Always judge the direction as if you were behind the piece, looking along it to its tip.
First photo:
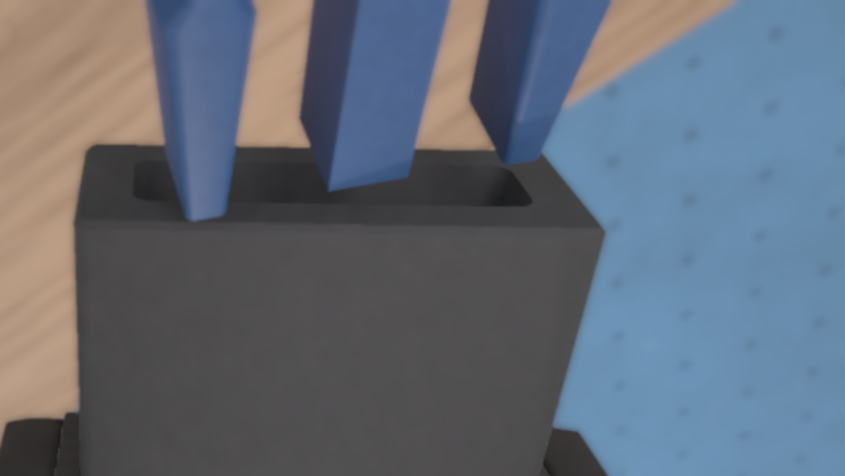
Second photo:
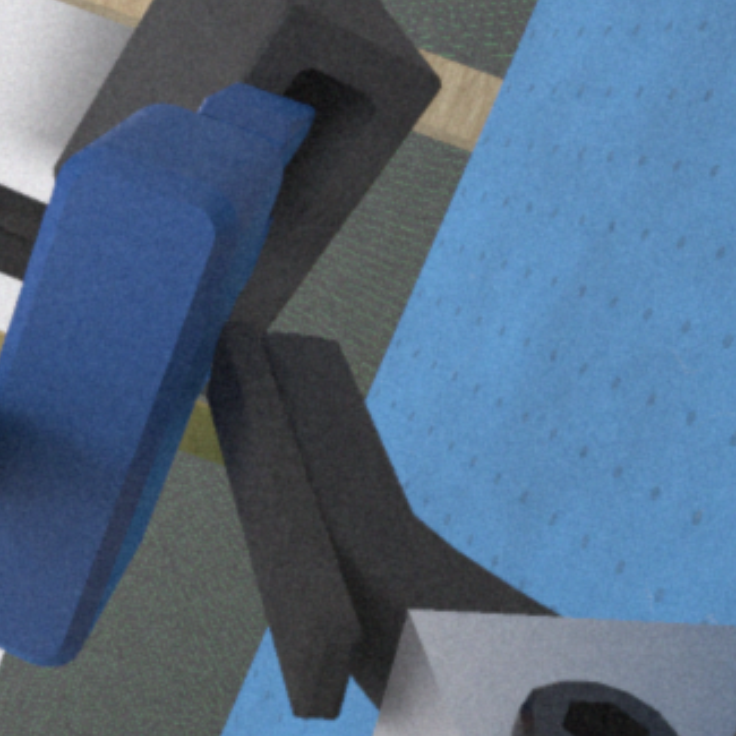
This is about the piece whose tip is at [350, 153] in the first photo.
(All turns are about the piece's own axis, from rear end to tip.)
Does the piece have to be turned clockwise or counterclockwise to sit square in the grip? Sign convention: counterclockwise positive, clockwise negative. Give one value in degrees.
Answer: 13
